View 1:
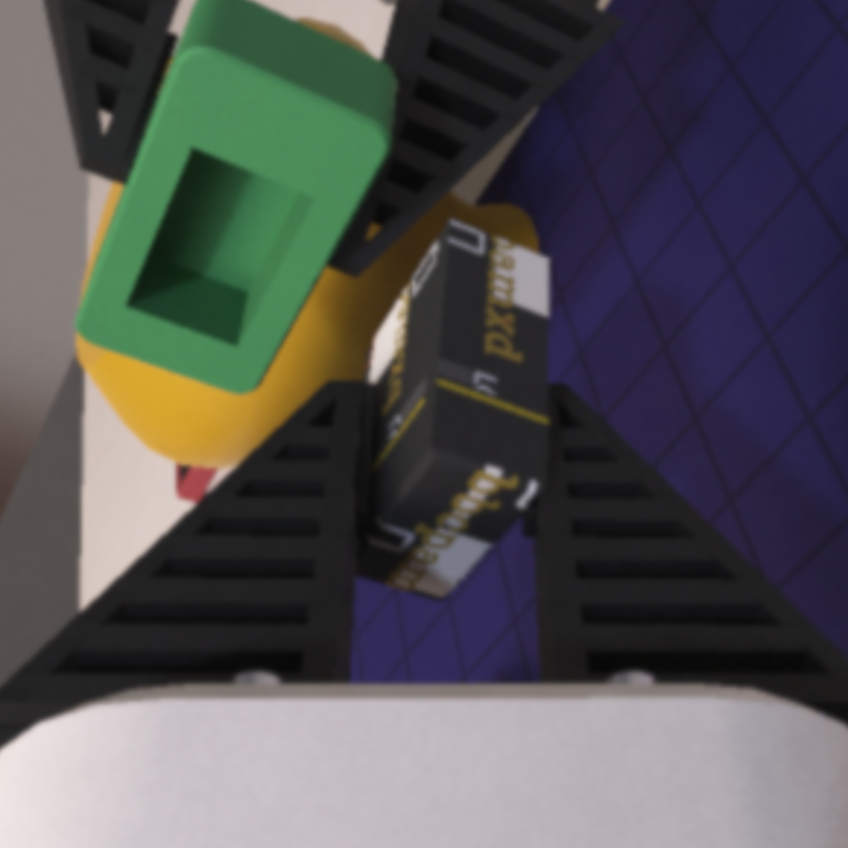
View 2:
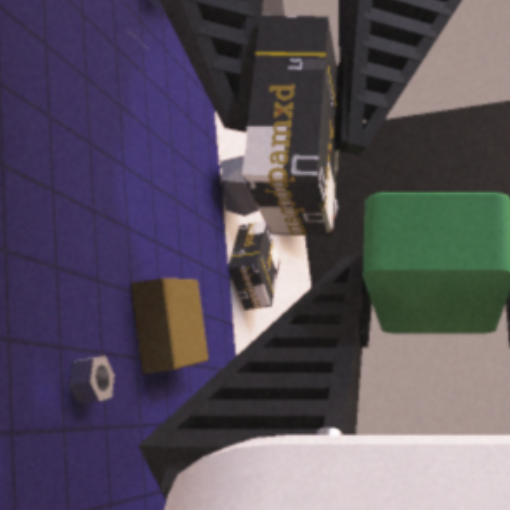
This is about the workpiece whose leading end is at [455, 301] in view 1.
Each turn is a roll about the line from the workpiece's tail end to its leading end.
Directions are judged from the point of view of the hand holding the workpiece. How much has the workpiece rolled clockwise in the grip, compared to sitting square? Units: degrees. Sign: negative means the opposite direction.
25
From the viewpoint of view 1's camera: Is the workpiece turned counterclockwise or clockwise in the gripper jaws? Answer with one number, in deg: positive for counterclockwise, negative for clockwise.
-25
